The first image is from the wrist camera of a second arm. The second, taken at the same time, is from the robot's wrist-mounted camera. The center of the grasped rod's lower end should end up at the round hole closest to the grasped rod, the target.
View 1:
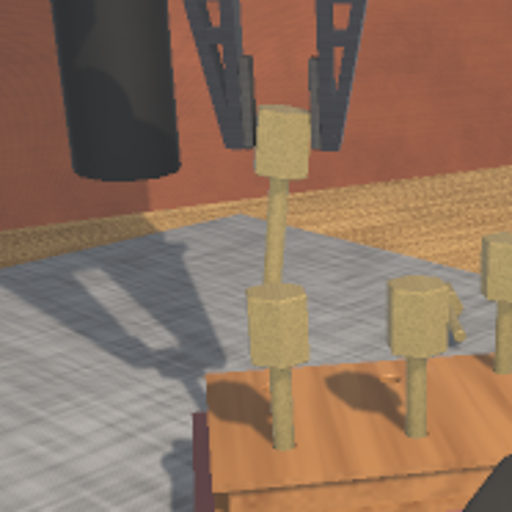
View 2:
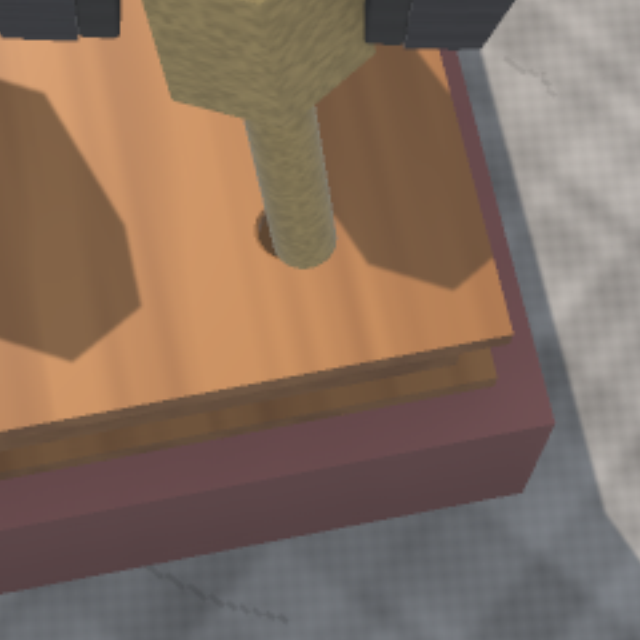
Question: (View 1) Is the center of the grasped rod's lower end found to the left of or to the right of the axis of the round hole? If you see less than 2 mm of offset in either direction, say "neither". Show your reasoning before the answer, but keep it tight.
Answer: Bottom at [271, 296], round hole at [272, 388]
Gap along the axis ≈ 22.4 mm
Pushed straight in, it lands at [275, 372]
Its miss has a component of 4.0 px to the right
Scale that way ≈ 3.67 px/mm
Offset = 4.0 / 3.67 = 1.1 mm
Answer: neither
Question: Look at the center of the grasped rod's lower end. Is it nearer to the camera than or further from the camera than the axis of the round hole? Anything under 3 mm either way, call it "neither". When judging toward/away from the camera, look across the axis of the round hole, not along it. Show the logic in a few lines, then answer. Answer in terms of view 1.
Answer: View 1: bottom at [271, 296], round hole at [272, 388]
View 2: bottom at [305, 241], round hole at [288, 230]
Let g be the gap along the axis, d the offset away from view 1's camera, and s the offset to the right in view 1
s ≈ 1.1 mm
In view 1 it looks 24.9 mm out along the axis: 0.92 g + 0.4 d = 24.9
In view 2 it looks -0.8 mm out along the axis: 0.41 g - 0.89 d - 0.2 s = -0.8
Solving: g = 22.3 mm, d = 10.9 mm
Answer: Further
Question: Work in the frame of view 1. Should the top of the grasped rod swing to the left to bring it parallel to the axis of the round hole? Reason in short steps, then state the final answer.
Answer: Bottom at [271, 296]
30 mm back along its center line: [279, 187]
If it were straight, that would be at [264, 186]
The difference has a component of 14.0 px to the right
At about 3.9 px/mm, that's 14.0 / 3.9 = 3.6 mm
Its top leans asin(3.6 / 30) = 7° that way, so its bottom points to the left
Answer: Yes
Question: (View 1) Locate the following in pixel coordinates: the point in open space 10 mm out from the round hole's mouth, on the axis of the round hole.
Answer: [270, 354]
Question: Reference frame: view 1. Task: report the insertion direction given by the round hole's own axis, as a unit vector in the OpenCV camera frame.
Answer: [-0.02, 0.91, 0.42]
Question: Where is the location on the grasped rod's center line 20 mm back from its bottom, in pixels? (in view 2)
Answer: [282, 126]
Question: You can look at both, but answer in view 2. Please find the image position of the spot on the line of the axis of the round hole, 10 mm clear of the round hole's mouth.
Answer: [292, 182]
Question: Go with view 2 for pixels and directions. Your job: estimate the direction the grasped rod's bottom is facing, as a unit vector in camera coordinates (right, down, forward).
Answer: [0.12, 0.31, 0.94]
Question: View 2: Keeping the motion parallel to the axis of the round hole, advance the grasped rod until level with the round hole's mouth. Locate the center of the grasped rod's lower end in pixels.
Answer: [295, 343]
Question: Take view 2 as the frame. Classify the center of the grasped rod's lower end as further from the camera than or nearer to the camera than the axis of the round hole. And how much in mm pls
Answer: 10.9 mm nearer
